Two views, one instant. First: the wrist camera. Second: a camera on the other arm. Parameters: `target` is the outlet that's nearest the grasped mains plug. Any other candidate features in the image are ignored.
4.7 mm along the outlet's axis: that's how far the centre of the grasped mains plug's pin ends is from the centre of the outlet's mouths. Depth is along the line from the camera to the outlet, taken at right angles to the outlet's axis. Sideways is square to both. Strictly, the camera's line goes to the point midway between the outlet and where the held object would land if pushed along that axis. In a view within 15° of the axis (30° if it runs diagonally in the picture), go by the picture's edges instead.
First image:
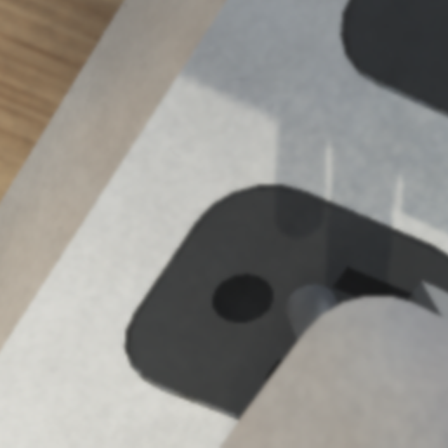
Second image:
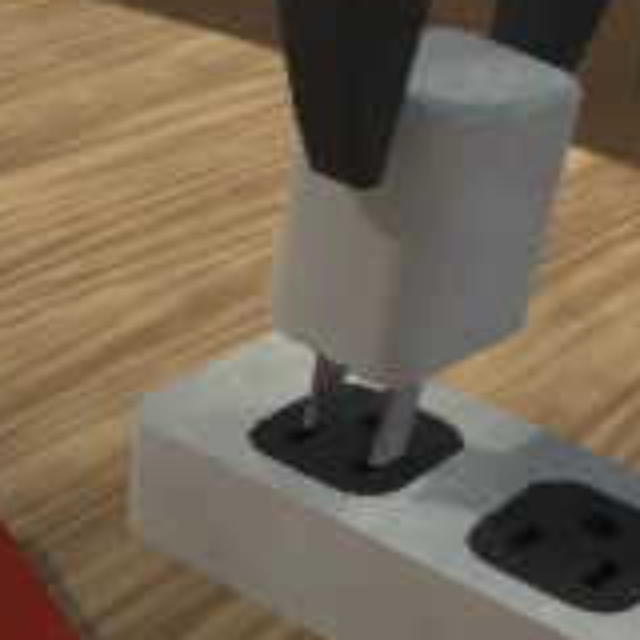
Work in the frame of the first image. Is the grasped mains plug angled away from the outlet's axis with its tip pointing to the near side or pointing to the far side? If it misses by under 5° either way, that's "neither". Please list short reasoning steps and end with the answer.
Tip at [360, 326]
10 mm back along its center line: [395, 398]
If it were straight, that would be at [392, 403]
The difference has a component of 4.1 px to the near side
At about 8.49 px/mm, that's 4.1 / 8.49 = 0.5 mm
Its tail end leans asin(0.5 / 10) = 3° that way, so its tip points to the far side
Final answer: neither
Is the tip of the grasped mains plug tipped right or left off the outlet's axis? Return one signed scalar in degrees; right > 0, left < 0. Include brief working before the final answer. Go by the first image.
Tip at [360, 326]
10 mm back along its center line: [395, 398]
If it were straight, that would be at [392, 403]
The difference has a component of 4.8 px right
At about 11.41 px/mm, that's 4.8 / 11.41 = 0.4 mm
Its tail end leans asin(0.4 / 10) = 2° that way, so its tip points left
Final answer: -2
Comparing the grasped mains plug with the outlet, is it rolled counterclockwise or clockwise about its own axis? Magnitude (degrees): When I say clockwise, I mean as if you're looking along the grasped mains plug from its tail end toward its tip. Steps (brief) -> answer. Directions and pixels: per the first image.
Across its tip, its midline runs from [319, 380] to [403, 270]
Matched to the outlet, that would run from [322, 382] to [400, 268]
So it's rolled about 3° clockwise
Final answer: 3° clockwise
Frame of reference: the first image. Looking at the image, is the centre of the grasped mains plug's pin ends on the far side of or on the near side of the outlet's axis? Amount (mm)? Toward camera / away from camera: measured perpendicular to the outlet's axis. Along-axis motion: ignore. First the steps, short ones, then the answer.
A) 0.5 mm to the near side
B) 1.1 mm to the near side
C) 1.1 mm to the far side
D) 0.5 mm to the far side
The first image: tip at [360, 326], outlet at [293, 319]
The second image: tip at [375, 429], outlet at [357, 436]
Let g be the gap along the axis, d the offset away from the first image's camera, and s the offset to the right in the first image
s ≈ 5.8 mm
In the first image it looks 2.3 mm out along the axis: 0.68 g + 0.73 d - 0.02 s = 2.3
In the second image it looks 1.4 mm out along the axis: 0.86 g - 0.14 d - 0.48 s = 1.4
Solving: g = 4.7 mm, d = -1.1 mm
Final answer: B
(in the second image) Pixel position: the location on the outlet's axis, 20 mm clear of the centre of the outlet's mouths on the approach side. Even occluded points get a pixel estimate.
[372, 320]
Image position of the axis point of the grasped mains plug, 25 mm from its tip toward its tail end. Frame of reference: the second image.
[406, 281]
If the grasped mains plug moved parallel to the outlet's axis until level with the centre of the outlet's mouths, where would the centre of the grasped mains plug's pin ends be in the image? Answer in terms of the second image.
[372, 455]
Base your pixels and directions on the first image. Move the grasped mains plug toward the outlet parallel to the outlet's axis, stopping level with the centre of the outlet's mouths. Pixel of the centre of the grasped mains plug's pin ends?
[347, 293]
